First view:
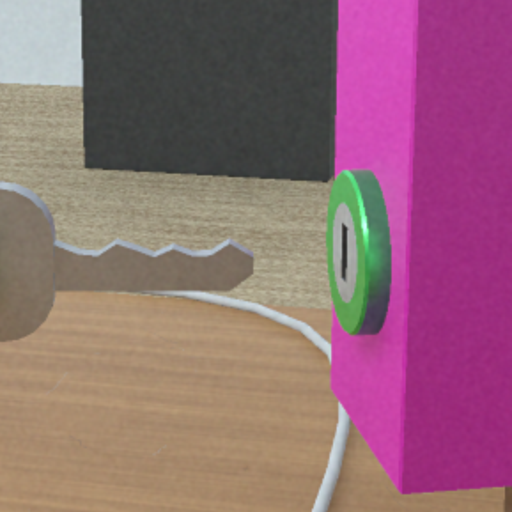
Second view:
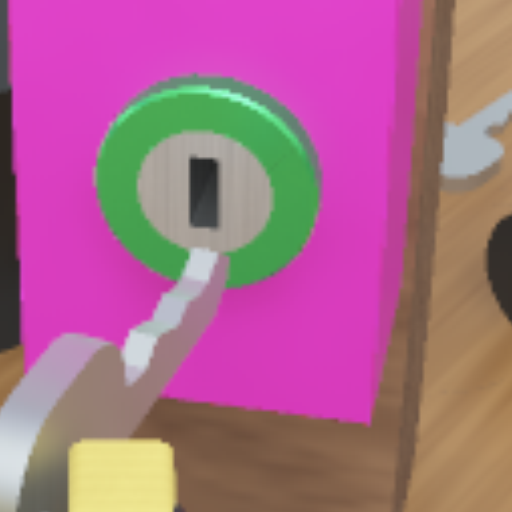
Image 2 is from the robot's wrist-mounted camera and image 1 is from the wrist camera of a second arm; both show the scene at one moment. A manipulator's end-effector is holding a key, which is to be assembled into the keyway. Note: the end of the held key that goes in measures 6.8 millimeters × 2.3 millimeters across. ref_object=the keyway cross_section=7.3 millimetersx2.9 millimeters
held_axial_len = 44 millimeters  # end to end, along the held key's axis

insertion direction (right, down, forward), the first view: [0.98, -0.04, 0.19]
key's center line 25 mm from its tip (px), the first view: (51, 262)
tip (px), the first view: (253, 262)
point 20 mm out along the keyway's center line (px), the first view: (189, 259)
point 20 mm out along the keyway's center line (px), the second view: (157, 304)
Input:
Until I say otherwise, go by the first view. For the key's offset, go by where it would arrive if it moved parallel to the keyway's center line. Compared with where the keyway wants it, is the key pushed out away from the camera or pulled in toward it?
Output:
Pulled in
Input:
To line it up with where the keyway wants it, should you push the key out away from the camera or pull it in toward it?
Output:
Push out
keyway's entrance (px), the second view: (204, 193)
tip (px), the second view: (216, 262)
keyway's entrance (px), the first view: (344, 252)
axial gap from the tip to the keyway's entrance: 12.5 mm
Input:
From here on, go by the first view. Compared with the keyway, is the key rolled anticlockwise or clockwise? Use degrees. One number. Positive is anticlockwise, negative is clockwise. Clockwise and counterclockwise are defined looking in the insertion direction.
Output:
-2
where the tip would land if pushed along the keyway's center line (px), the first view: (351, 258)
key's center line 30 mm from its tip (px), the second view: (76, 453)
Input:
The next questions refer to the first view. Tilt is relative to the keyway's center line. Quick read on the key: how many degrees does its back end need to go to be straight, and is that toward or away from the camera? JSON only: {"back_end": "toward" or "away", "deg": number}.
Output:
{"back_end": "toward", "deg": 9}
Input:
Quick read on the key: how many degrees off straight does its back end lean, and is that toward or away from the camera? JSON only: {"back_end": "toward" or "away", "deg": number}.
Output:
{"back_end": "away", "deg": 9}
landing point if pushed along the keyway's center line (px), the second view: (242, 195)
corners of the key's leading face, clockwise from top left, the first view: (253, 252), (253, 257), (253, 273), (253, 267)
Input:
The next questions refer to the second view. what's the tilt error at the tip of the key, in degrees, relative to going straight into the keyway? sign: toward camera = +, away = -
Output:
+3°
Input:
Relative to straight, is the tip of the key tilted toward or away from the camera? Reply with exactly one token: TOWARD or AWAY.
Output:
TOWARD
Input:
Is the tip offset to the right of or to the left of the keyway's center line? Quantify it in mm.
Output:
right, 3.3 mm
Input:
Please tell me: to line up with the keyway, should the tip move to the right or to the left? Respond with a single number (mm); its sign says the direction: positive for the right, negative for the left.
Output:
-3.3
